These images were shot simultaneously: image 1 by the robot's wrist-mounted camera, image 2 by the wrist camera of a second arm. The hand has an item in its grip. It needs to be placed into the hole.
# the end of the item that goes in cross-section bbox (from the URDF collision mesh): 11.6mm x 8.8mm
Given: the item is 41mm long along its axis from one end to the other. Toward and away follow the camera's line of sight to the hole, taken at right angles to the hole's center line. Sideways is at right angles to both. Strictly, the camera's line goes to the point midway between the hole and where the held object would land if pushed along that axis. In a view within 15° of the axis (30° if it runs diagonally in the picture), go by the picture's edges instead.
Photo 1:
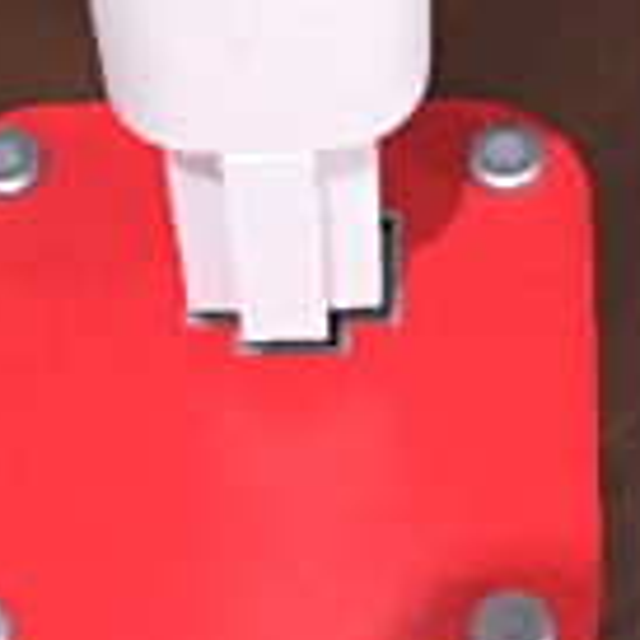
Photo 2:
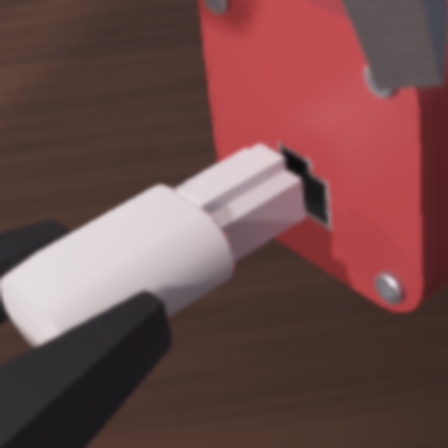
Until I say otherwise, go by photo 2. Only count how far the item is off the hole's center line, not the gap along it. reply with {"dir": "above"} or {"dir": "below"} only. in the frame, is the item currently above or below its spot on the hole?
{"dir": "above"}

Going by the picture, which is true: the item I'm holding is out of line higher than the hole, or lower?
higher

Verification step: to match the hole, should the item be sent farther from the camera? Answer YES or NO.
YES

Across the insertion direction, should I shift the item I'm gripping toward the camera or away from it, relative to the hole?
I should shift it away from the camera.
